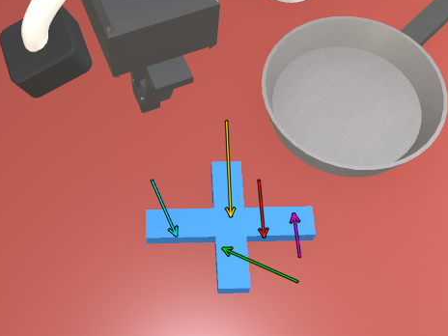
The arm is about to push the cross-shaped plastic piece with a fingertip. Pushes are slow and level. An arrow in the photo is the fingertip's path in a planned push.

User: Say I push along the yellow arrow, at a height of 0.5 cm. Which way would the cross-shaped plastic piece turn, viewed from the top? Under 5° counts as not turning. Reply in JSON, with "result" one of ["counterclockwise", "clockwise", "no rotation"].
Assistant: {"result": "no rotation"}
